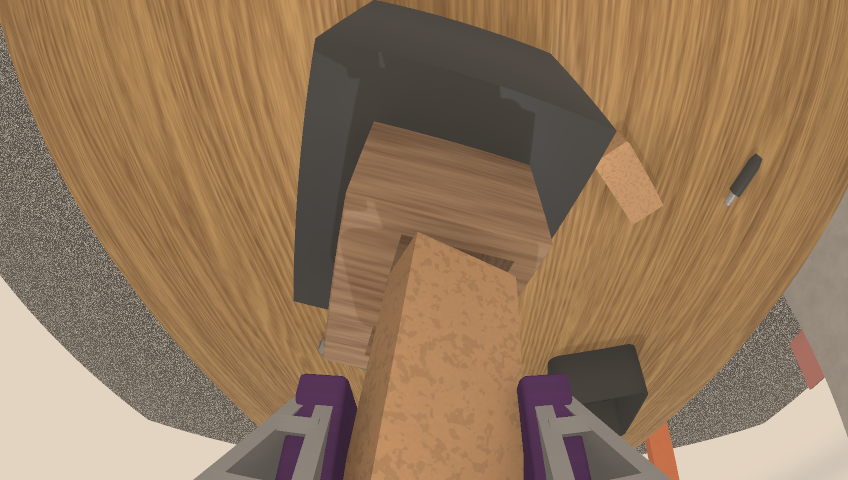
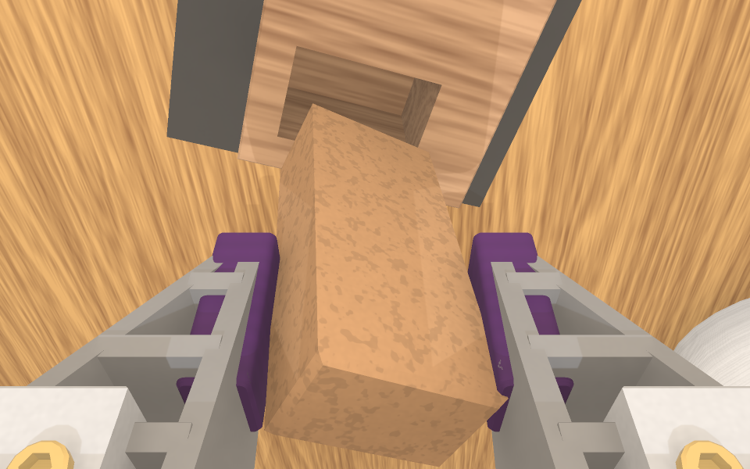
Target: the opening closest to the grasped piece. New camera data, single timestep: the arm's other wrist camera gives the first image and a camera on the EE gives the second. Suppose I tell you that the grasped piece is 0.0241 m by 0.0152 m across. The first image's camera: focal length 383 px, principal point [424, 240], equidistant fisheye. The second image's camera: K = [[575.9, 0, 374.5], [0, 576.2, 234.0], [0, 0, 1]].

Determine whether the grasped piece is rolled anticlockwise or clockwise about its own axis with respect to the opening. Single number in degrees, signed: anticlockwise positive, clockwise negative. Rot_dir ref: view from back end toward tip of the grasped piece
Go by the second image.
-11

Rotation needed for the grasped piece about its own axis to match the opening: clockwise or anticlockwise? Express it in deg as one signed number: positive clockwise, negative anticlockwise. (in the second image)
-11

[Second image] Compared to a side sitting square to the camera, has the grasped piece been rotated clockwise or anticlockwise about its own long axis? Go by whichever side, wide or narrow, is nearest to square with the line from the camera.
Clockwise

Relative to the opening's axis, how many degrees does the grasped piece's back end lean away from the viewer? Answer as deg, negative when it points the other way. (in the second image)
1

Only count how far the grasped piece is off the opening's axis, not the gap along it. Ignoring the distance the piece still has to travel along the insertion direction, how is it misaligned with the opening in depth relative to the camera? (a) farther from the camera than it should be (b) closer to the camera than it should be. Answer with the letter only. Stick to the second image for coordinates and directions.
a

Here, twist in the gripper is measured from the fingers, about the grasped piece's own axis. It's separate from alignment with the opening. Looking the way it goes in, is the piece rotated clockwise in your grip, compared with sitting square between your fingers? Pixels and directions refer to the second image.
Yes

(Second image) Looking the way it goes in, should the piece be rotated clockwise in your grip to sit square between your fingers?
No

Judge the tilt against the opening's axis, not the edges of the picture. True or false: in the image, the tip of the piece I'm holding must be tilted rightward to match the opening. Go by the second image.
True

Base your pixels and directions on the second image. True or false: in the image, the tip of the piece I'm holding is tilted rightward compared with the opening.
False
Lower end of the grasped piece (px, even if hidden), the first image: [451, 272]
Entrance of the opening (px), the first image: [447, 274]
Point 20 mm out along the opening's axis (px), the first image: [445, 343]
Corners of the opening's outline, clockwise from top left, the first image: [401, 234], [514, 261], [485, 307], [385, 286]
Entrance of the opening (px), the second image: [357, 111]
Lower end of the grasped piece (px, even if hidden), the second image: [354, 158]
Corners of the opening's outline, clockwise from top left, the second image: [296, 45], [441, 84], [410, 167], [277, 136]
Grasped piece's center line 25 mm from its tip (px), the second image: [364, 241]
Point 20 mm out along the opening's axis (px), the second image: [359, 166]
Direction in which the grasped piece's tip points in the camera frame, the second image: [-0.09, -0.63, 0.77]
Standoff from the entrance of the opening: 5.9 mm
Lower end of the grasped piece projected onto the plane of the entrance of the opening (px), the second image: [354, 143]
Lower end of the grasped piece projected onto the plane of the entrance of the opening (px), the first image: [451, 254]
